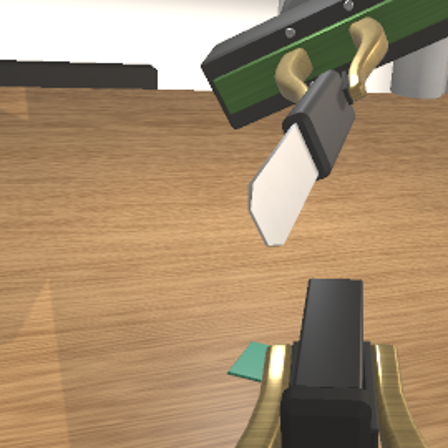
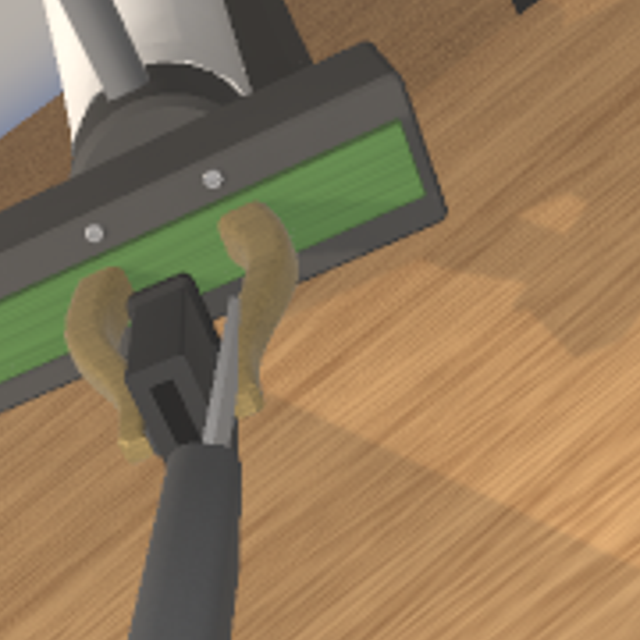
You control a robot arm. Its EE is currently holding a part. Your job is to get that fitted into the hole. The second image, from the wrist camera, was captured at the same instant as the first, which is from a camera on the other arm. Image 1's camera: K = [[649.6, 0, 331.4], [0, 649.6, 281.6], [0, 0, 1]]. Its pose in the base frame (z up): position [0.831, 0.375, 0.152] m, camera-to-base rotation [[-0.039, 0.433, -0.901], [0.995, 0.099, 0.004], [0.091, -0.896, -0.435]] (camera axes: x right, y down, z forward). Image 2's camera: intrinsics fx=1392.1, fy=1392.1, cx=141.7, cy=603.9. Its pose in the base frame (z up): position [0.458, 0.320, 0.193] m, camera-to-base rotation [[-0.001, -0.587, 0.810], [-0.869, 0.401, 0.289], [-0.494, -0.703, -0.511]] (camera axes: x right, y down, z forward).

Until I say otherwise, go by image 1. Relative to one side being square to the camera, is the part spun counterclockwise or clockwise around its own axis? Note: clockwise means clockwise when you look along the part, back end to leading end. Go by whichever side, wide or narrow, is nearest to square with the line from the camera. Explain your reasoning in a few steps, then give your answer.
Across its leading end, its midline runs from [249, 210] to [267, 245]
Square to the camera, that would run from [240, 217] to [276, 239]
So it's rolled about 36° counterclockwise
So: Counterclockwise
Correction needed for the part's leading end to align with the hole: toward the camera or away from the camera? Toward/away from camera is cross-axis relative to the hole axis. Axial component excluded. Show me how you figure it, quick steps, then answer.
Image 1: leading end at [258, 228], hole at [335, 331]
Image 2: leading end at [236, 327], hole at [183, 429]
Let g be the gap along the axis, d the offset away from image 1's camera, and s the offset to the right in image 1
s ≈ -22.6 mm
In image 1 it looks 23.4 mm out along the axis: 0.57 g - 0.82 d - 0.11 s = 23.4
In image 2 it looks -18.1 mm out along the axis: 0.42 g + 0.74 d + 0.53 s = -18.1
Solving: g = 13.6 mm, d = -16.0 mm
So: Away
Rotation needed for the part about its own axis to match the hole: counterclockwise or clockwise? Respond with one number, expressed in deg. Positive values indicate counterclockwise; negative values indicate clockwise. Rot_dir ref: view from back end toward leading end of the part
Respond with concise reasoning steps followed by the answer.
Across its leading end, its midline runs from [249, 210] to [267, 245]
Matched to the hole, that would run from [257, 209] to [259, 246]
So it's rolled about 23° clockwise
So: 23
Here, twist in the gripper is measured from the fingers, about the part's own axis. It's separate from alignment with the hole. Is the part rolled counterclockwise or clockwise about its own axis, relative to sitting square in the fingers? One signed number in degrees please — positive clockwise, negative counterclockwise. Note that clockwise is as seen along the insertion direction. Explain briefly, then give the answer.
Across its leading end, its midline runs from [249, 210] to [267, 245]
Square in the fingers, that would run from [249, 210] to [267, 245]
So it's rolled about 0°
So: 0
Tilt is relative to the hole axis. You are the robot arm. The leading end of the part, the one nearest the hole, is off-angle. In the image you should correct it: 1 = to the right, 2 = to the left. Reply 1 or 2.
1
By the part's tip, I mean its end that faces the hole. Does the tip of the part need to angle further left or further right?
Further right
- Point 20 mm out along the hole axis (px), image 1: [338, 288]
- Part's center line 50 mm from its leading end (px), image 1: [298, 161]
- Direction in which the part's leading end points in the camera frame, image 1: [-0.15, 0.48, -0.86]
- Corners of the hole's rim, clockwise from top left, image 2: [149, 387], [172, 378], [215, 470], [193, 479]
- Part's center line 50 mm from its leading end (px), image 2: [212, 468]
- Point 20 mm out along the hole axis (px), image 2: [181, 476]
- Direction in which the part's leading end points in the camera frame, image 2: [0.13, -0.57, 0.81]
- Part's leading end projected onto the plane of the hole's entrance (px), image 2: [235, 300]
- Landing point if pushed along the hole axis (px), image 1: [249, 255]
